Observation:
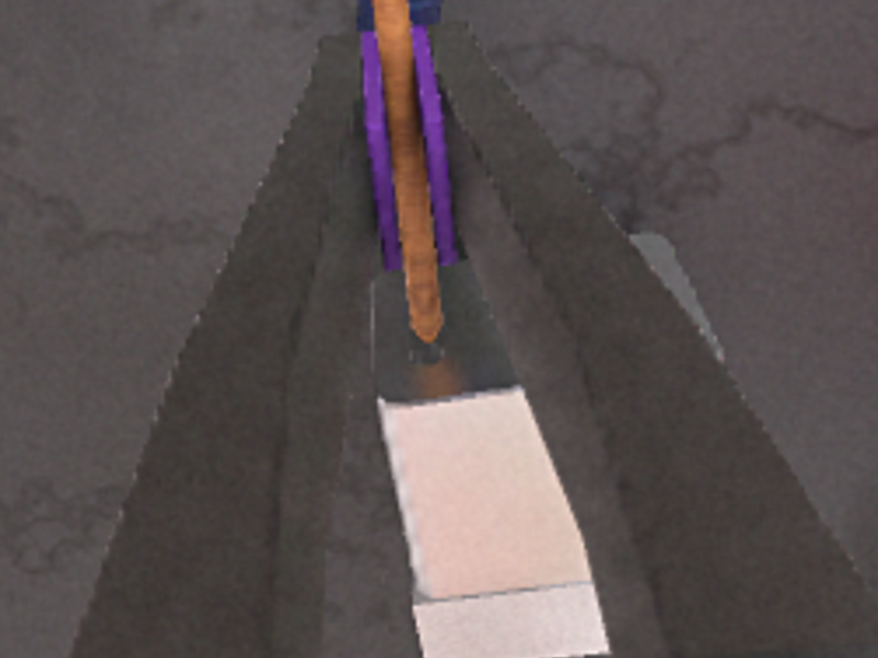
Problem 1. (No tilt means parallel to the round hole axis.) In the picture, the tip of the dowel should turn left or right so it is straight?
right
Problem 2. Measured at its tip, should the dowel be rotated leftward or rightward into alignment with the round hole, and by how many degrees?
Rightward, 4°
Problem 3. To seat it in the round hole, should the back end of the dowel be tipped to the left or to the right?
left
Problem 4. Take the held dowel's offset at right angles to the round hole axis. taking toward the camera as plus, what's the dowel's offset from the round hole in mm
-2.6 mm
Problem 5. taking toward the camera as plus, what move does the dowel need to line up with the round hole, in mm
+2.6 mm
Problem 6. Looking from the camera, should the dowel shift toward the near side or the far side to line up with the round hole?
Near side
